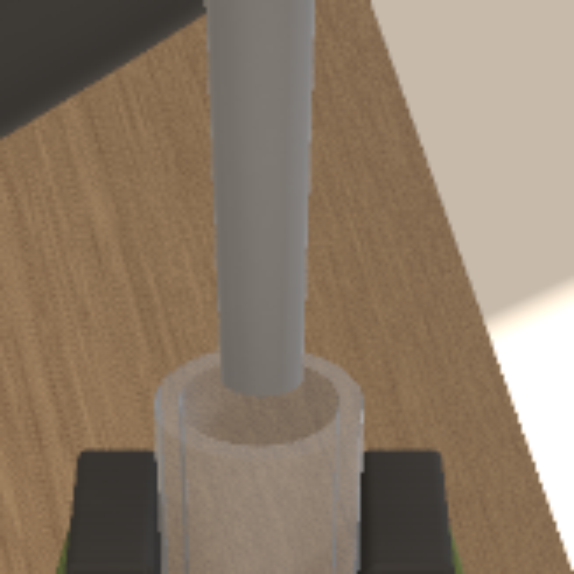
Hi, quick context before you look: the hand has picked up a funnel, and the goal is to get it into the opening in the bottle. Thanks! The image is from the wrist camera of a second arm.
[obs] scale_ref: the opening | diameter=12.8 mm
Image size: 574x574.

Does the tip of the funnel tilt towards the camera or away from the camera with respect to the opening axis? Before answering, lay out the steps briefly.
If it were straight, the funnel would be seen about 58° from end-on
It's seen about 64° from end-on
Its rear end leans 64 - 58 = 6° away from the camera, so its tip points towards the camera
Answer: Towards
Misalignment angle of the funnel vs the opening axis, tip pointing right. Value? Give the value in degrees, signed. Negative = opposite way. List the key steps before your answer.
Tip at (261, 378)
20 mm back along its center line: (260, 132)
If it were straight, that would be at (260, 143)
The difference has a component of 0.0 px left
At about 13.69 px/mm, that's 0.0 / 13.69 = 0.0 mm
Its rear end leans asin(0.0 / 20) = 0° that way
Answer: 0
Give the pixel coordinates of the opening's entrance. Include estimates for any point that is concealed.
(259, 400)
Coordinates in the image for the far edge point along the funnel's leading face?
(261, 360)
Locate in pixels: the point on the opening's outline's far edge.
(258, 358)
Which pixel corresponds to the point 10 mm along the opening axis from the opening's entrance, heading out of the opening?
(258, 290)
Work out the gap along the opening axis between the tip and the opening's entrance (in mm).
2.0 mm
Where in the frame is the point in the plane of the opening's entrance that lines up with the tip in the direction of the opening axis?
(261, 399)
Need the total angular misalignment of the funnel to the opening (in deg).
6°
